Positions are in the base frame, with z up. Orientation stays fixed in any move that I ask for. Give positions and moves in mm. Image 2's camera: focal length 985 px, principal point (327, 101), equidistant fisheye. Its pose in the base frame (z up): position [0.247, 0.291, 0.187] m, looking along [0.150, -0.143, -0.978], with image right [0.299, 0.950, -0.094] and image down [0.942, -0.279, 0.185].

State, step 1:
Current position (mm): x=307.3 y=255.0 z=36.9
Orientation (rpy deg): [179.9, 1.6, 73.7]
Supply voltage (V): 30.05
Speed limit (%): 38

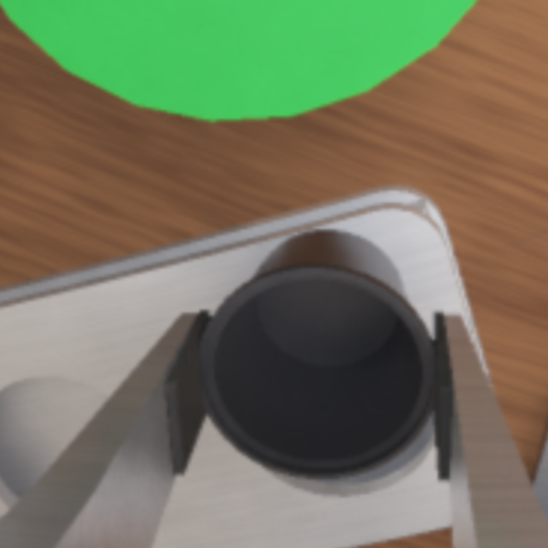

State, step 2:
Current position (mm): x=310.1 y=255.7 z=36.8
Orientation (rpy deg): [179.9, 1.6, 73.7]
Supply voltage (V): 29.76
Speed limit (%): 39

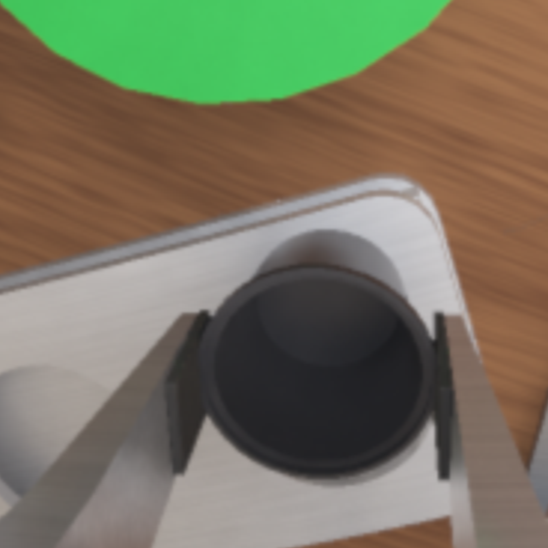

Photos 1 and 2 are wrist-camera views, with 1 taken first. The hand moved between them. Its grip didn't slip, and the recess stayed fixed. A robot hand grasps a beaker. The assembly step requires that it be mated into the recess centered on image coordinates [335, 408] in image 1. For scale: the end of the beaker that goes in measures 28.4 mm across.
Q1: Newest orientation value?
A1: [179.9, 1.6, 73.7]
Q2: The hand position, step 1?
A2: x=307.3 y=255.0 z=36.9
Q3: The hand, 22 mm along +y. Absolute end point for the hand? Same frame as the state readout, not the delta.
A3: x=310.1 y=277.7 z=36.8
